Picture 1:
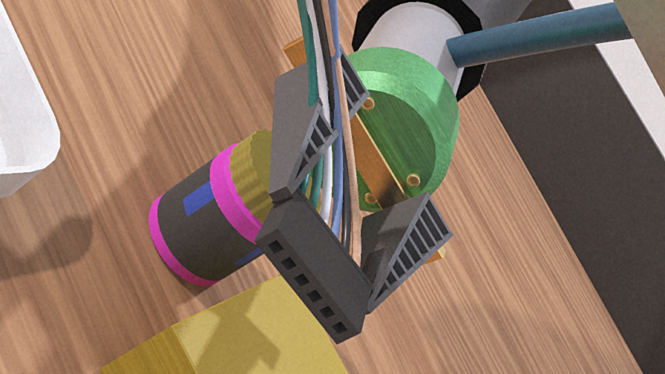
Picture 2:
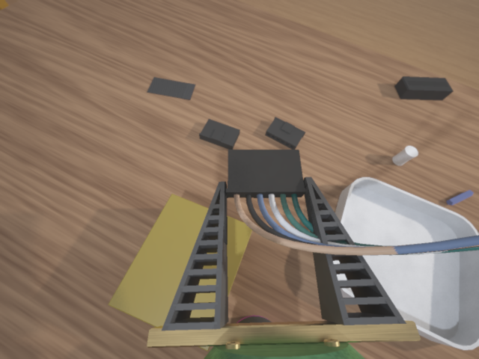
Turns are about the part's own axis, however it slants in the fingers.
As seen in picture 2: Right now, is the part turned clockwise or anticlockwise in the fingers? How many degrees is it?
clockwise, 5°

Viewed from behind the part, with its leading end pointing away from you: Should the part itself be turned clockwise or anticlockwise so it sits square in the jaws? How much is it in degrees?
anticlockwise, 5°

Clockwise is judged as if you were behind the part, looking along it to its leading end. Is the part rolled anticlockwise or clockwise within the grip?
clockwise

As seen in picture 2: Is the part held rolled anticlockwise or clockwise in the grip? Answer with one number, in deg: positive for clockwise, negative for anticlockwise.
5
